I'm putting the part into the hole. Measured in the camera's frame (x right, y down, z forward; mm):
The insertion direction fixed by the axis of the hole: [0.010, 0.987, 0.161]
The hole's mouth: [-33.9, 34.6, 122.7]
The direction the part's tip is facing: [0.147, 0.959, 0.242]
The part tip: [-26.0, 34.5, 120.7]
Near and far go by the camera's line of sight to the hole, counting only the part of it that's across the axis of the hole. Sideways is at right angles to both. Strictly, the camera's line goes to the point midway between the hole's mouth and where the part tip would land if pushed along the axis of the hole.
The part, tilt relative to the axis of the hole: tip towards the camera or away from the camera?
away

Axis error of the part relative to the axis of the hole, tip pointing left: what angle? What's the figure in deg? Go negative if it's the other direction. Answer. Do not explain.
-9

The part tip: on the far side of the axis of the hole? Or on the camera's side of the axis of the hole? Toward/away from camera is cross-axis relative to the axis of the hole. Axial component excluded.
camera's side

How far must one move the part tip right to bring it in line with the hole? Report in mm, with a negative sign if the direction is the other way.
-7.1
